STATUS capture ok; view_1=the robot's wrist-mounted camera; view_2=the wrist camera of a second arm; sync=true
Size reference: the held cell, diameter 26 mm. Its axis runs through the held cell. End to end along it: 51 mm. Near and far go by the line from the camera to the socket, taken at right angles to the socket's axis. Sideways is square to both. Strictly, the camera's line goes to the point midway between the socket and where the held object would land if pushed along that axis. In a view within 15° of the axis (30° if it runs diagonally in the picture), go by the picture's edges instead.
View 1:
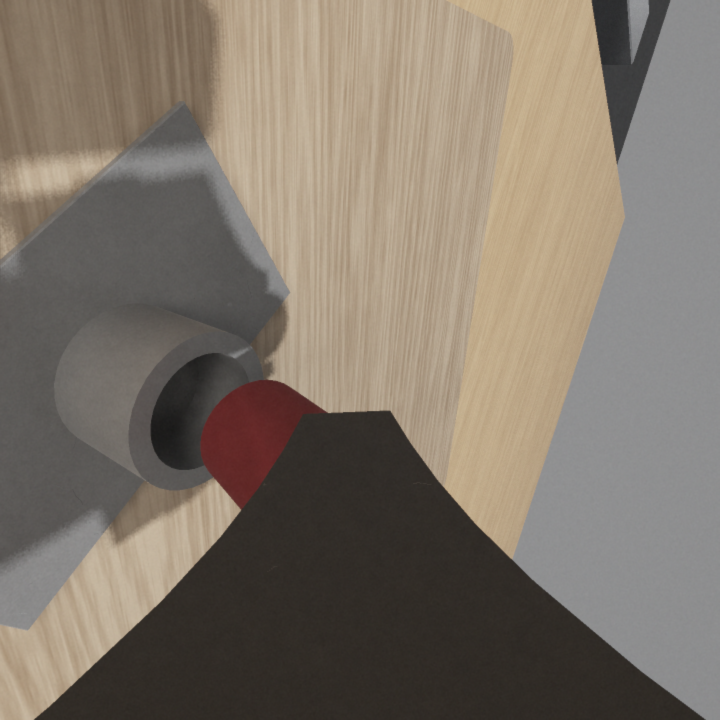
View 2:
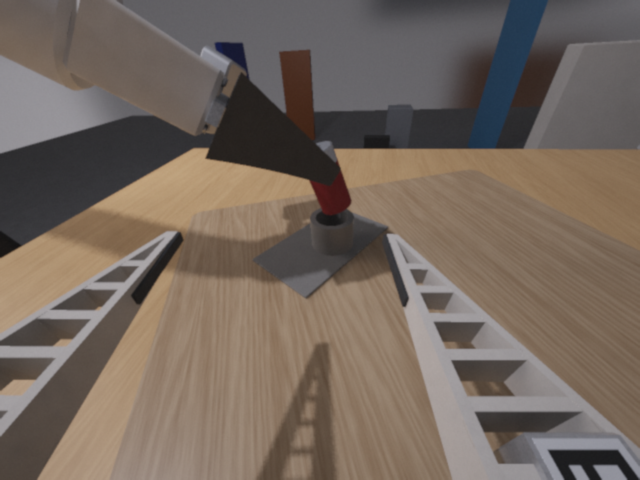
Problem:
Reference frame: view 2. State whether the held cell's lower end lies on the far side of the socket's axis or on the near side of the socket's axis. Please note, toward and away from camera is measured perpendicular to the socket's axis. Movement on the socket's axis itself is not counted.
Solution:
Near side
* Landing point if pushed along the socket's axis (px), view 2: (337, 217)
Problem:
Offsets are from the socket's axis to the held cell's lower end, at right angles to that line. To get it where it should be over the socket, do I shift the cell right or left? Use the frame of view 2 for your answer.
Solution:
left
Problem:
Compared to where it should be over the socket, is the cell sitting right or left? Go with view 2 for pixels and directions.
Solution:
right
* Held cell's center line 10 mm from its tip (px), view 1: (277, 452)
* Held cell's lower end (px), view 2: (336, 205)
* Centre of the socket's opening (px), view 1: (204, 412)
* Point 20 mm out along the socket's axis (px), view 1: (268, 442)
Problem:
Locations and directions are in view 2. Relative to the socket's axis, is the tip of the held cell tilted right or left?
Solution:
Right
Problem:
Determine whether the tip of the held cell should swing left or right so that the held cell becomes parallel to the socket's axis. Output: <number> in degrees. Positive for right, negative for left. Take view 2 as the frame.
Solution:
-18
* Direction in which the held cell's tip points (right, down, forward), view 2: [0.36, 0.73, 0.58]
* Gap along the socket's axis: 12 mm
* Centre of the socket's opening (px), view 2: (331, 217)
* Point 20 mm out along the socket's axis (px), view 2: (331, 196)
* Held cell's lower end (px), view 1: (255, 432)
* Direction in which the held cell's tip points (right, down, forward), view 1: [-0.62, -0.32, 0.72]
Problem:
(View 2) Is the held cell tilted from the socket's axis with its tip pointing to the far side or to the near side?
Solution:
Far side
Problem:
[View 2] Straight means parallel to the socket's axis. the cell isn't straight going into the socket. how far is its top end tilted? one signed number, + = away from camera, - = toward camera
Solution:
-2°
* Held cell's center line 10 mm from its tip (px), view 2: (333, 195)
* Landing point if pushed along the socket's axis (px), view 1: (218, 415)
